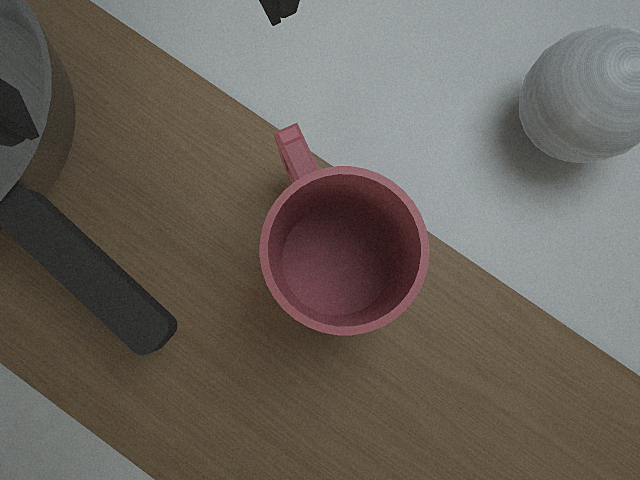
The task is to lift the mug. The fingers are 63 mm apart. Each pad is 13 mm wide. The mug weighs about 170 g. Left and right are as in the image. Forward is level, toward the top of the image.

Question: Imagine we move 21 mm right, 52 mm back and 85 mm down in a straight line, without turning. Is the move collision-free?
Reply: Yes
